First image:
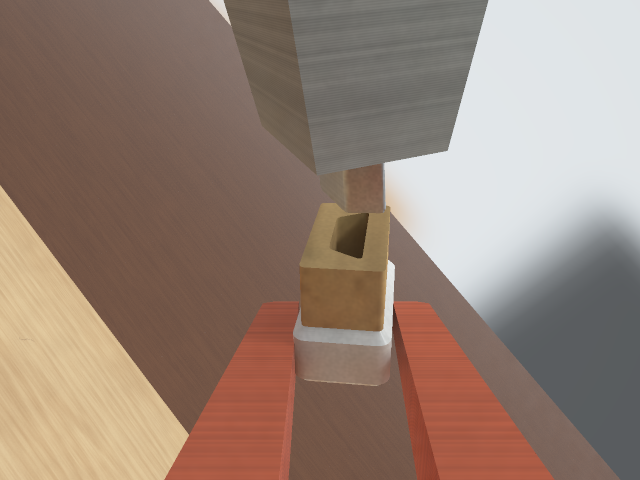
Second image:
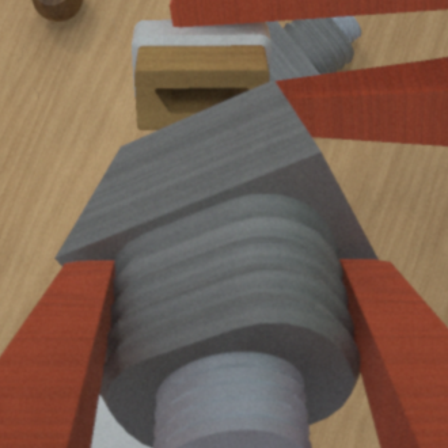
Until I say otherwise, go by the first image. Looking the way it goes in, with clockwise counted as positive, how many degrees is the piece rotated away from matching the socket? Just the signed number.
-27
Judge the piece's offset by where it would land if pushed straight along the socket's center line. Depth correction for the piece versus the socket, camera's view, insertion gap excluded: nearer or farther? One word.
farther
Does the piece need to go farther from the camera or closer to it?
Farther from the camera, by 3.3 mm.
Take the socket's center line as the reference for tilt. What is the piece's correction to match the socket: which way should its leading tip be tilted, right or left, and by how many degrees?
Left, 4 degrees
